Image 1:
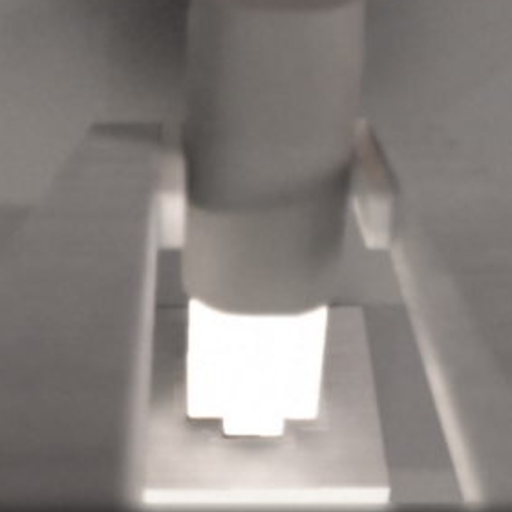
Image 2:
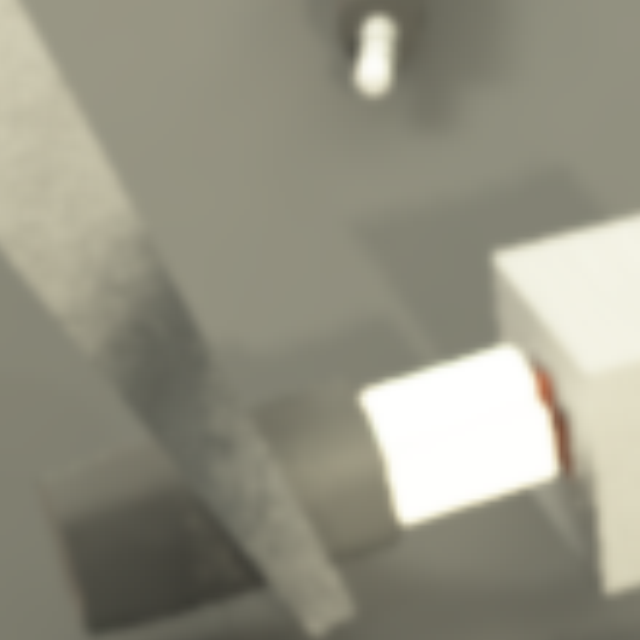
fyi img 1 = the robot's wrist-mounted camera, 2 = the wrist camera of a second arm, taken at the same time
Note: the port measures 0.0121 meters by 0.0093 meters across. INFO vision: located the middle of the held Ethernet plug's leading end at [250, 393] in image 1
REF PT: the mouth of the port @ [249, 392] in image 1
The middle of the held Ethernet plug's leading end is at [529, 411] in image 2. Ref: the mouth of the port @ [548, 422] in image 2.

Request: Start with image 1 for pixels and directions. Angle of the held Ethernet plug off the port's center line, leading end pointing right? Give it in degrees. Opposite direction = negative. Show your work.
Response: Leading end at [250, 393]
30 mm back along its center line: [268, 127]
If it were straight, that would be at [261, 141]
The difference has a component of 6.4 px right
At about 12.16 px/mm, that's 6.4 / 12.16 = 0.5 mm
Its tail end leans asin(0.5 / 30) = 1° that way, so its leading end points left
So: -1
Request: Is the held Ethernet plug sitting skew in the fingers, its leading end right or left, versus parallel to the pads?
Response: left
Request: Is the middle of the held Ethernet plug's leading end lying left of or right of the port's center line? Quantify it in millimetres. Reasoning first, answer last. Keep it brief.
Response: Leading end at [250, 393], port at [249, 392]
Gap along the axis ≈ 1.7 mm
Pushed straight in, it lands at [250, 406]
Its miss has a component of 1.4 px right
Scale that way ≈ 10.51 px/mm
Offset = 1.4 / 10.51 = 0.1 mm
So: 0.1 mm right
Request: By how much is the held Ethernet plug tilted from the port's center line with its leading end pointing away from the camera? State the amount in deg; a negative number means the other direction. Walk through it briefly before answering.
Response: Leading end at [250, 393]
30 mm back along its center line: [268, 127]
If it were straight, that would be at [261, 141]
The difference has a component of 15.2 px away from the camera
At about 7.35 px/mm, that's 15.2 / 7.35 = 2.1 mm
Its tail end leans asin(2.1 / 30) = 4° that way, so its leading end points towards the camera
So: -4
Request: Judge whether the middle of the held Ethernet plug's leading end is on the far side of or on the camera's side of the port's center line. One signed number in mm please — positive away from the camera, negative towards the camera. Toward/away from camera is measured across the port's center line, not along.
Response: -1.7
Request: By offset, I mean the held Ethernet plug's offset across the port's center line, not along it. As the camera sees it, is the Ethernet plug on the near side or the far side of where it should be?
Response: the near side
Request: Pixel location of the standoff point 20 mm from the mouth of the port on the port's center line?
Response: [256, 235]
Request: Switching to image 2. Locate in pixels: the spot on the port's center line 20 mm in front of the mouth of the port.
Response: [342, 477]
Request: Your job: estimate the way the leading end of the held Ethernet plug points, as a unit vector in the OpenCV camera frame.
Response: [0.94, -0.29, 0.20]
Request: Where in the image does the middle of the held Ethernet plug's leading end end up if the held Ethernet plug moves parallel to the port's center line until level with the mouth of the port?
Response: [546, 406]
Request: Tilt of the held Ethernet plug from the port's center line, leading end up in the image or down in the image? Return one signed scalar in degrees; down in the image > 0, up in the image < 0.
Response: -3
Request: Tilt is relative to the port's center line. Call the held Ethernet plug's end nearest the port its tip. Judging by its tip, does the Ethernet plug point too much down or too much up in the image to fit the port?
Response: up
